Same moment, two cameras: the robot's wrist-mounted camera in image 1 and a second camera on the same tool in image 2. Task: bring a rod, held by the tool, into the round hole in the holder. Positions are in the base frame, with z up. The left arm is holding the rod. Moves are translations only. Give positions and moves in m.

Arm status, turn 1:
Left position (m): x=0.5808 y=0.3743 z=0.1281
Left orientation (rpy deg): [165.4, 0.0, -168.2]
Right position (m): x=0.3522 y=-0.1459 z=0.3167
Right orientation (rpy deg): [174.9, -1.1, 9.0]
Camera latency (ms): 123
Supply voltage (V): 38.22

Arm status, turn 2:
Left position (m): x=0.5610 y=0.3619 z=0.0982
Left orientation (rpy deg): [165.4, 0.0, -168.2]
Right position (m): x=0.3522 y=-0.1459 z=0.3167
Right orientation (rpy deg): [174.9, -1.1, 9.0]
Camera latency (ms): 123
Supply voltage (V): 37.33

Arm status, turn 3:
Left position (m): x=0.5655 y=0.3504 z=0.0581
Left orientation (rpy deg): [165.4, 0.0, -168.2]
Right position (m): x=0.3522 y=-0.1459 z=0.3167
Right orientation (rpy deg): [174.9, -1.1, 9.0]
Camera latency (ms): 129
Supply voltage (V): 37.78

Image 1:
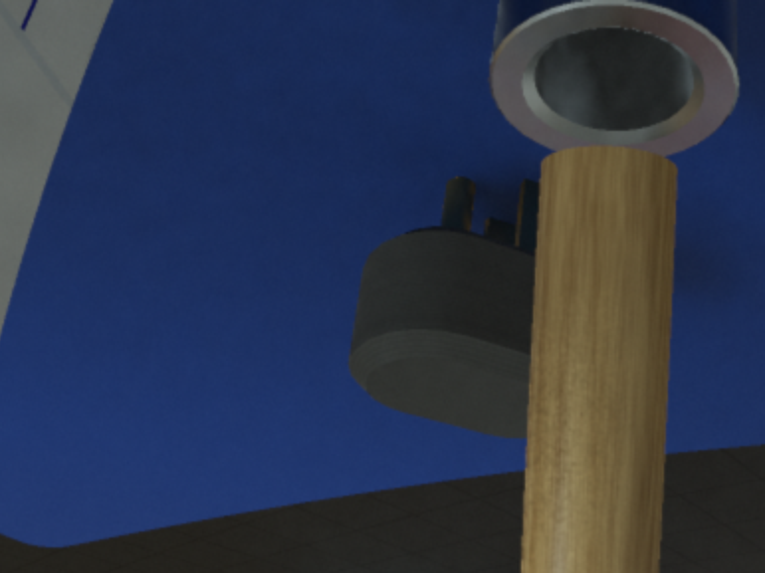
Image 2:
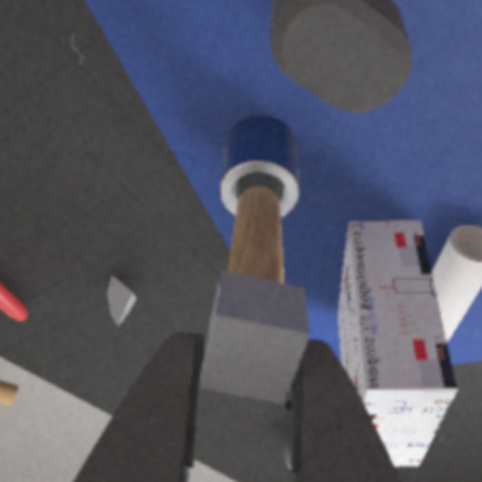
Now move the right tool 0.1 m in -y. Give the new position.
x=0.3522 y=-0.2459 z=0.3167
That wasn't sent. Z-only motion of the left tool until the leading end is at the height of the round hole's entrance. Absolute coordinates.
x=0.5655 y=0.3504 z=0.0486
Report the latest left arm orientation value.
[165.4, 0.0, -168.2]
